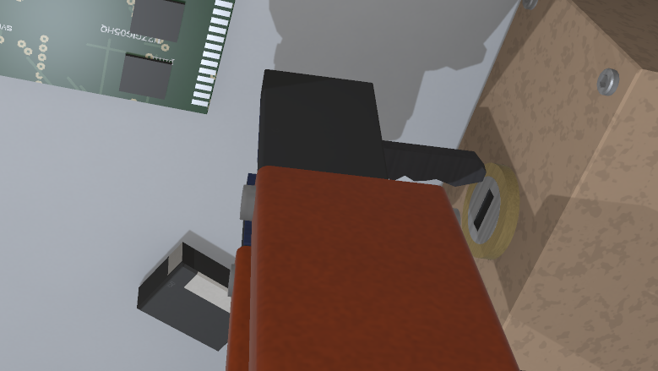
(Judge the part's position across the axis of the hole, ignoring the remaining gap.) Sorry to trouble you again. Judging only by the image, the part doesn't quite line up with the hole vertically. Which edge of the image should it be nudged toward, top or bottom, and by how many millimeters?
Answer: Bottom, 7.6 mm
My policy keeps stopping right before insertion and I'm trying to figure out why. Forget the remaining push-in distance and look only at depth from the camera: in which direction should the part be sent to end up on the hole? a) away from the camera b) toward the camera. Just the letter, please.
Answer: a
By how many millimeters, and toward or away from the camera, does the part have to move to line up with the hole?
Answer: 5.4 mm away from the camera.
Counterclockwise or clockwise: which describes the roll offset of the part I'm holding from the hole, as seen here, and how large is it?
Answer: Clockwise, 9°.
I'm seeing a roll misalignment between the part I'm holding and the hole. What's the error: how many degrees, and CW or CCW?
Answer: 9° CW
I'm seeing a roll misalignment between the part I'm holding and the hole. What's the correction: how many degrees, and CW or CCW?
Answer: 9° CCW
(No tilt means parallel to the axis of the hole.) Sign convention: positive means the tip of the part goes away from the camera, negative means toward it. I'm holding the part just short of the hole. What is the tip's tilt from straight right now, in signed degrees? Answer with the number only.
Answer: -7
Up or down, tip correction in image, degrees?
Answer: Down 3°
